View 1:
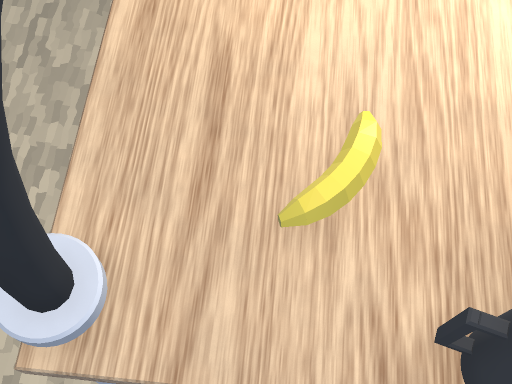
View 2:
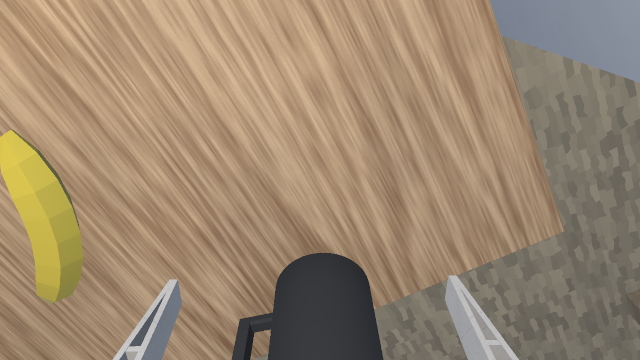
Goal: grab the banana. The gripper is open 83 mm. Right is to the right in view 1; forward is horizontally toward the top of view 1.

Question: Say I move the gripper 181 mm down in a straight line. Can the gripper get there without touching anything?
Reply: No
